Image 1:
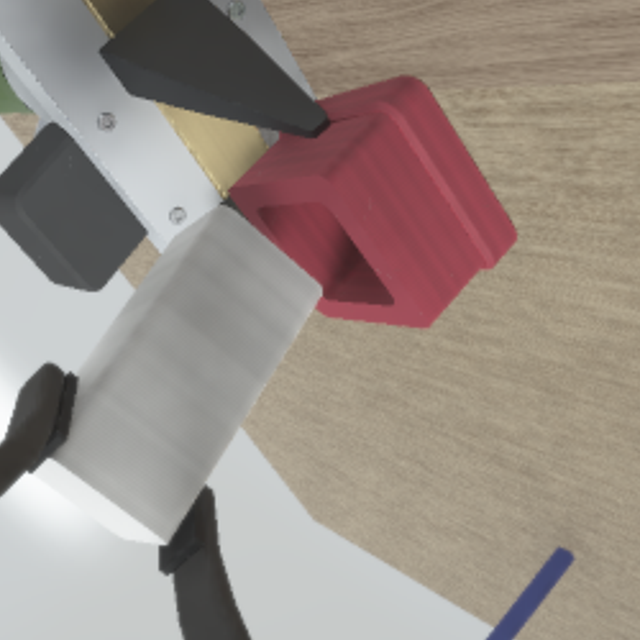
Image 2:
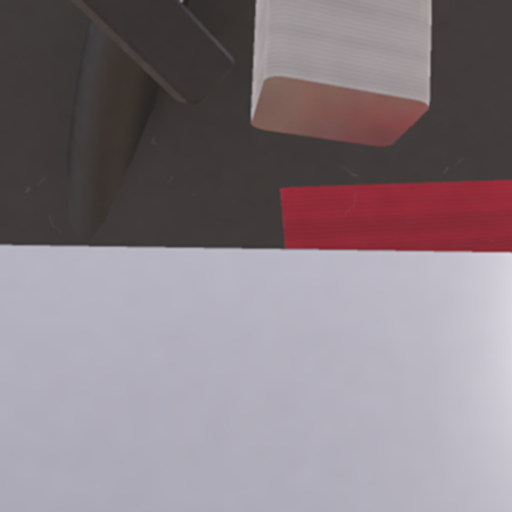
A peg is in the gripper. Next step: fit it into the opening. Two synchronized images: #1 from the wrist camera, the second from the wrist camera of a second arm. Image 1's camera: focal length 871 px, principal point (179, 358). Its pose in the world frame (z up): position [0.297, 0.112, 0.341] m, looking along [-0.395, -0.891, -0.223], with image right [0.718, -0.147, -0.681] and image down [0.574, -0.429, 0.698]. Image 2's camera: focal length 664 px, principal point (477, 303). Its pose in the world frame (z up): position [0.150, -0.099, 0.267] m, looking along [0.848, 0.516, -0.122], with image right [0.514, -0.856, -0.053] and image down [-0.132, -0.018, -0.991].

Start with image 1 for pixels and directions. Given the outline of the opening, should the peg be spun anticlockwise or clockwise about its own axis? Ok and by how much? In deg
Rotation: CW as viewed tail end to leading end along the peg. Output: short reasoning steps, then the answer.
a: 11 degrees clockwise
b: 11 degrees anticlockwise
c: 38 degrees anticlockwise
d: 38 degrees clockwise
Across its leading end, its midline runs from (194, 221) to (293, 305)
Matched to the opening, that would run from (200, 218) to (286, 307)
So it's rolled about 11° anticlockwise
So: a
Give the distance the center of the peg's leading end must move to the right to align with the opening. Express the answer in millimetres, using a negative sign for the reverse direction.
+9.2
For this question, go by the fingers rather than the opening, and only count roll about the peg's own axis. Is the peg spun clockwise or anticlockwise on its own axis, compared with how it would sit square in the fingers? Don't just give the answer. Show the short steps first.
Across its leading end, its midline runs from (194, 221) to (293, 305)
Square in the fingers, that would run from (197, 220) to (291, 306)
So it's rolled about 5° anticlockwise
So: anticlockwise
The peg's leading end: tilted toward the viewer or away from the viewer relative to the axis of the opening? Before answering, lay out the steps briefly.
If it were straight, the peg would be seen about 70° from end-on
It's seen about 63° from end-on
Its tail end leans 70 - 63 = 7° toward the viewer, so its leading end points away from the viewer
So: away
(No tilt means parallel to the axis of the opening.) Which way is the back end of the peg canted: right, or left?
It's canted right.
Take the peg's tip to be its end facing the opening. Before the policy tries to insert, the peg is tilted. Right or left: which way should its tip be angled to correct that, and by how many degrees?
Right, 9 degrees
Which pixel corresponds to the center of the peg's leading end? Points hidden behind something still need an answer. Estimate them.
(245, 264)
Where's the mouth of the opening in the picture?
(323, 255)
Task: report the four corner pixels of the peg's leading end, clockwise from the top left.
(169, 239), (223, 200), (329, 292), (262, 317)
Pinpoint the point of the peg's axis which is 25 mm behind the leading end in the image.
(173, 372)
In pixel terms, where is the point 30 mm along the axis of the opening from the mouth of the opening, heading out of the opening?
(215, 369)
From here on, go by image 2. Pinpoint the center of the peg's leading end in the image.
(336, 116)
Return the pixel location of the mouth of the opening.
(392, 190)
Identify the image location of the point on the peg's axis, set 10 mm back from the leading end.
(338, 55)
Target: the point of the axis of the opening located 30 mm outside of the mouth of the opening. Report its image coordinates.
(380, 6)
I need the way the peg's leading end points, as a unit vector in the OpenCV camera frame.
[-0.02, 1.00, -0.08]
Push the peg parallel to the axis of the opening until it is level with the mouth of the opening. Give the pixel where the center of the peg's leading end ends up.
(341, 191)
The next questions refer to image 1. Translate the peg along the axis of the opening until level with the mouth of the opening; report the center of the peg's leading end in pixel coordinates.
(287, 220)
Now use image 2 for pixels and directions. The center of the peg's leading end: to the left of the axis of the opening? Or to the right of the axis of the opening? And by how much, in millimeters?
8.3 mm left
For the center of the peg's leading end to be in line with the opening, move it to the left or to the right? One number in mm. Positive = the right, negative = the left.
+8.3
